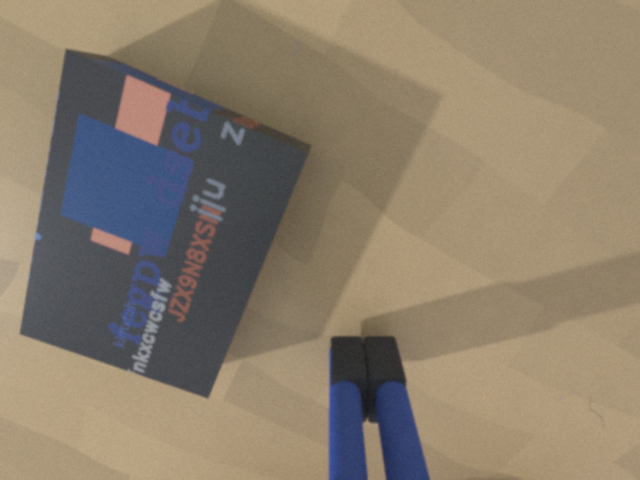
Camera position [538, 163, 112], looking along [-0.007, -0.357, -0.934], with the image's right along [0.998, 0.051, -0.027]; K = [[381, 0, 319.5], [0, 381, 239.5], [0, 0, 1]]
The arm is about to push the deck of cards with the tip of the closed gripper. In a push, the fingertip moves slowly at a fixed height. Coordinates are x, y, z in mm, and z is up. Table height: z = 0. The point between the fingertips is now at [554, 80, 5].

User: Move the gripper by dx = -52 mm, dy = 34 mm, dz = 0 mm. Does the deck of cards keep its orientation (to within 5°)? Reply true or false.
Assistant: true

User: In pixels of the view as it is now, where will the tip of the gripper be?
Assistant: [205, 257]

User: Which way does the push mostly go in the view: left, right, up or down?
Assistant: left

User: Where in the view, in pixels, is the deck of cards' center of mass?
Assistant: [161, 242]
